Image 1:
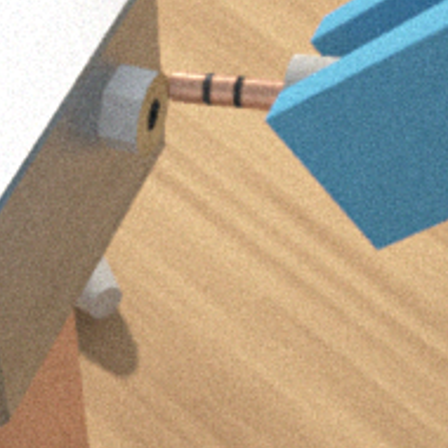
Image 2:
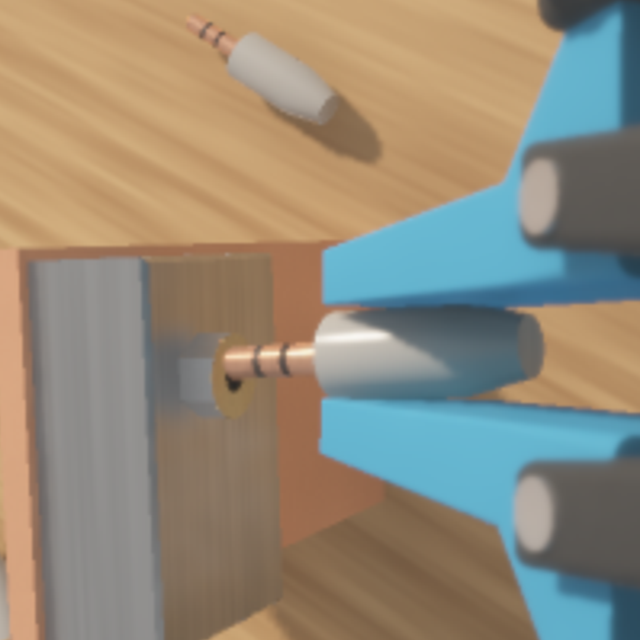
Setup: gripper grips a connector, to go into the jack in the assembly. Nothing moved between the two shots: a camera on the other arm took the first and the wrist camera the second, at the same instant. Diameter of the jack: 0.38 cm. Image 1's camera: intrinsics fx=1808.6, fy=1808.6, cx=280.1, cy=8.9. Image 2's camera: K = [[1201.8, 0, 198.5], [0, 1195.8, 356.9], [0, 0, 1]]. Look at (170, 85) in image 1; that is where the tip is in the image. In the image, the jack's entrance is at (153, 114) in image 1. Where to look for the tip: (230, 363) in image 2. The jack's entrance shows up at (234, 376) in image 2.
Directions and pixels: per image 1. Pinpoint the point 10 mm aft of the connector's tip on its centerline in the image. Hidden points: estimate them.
(257, 93)

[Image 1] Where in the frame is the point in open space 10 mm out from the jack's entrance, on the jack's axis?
(238, 134)

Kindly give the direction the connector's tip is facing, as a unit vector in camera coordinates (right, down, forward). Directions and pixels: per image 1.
[-0.96, -0.07, 0.26]

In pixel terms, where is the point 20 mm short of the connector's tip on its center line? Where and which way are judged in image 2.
(390, 354)

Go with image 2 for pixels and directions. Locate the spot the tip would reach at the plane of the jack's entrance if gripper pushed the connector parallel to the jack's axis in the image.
(218, 363)

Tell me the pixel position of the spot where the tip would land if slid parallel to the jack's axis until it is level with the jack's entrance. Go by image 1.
(157, 83)

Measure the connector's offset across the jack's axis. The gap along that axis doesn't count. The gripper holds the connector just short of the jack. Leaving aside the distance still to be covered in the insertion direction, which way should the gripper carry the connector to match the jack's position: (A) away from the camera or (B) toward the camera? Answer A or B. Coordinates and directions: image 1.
A

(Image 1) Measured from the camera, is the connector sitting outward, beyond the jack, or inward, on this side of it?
Inward

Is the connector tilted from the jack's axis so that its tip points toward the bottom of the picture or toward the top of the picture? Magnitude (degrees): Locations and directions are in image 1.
7° down

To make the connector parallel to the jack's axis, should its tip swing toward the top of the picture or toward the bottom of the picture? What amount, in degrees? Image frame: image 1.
7° up

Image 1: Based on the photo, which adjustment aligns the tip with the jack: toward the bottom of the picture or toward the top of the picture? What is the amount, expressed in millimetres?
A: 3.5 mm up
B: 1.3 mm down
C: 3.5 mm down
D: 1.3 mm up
C

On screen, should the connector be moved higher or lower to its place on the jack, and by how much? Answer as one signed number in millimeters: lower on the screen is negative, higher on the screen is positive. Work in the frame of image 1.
-3.5 mm

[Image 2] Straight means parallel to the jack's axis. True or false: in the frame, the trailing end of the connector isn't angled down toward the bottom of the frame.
True

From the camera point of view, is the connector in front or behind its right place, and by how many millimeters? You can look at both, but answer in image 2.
In front, 3.4 mm

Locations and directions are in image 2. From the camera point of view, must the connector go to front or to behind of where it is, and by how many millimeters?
To behind, 3.4 mm
